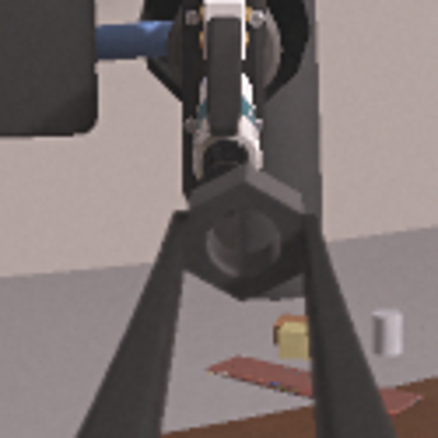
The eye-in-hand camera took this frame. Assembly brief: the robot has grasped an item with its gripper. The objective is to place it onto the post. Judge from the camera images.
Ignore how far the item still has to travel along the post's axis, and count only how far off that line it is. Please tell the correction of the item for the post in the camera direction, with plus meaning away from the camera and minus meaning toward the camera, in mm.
+4.1 mm
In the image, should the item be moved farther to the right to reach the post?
No
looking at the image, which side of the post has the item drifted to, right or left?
right
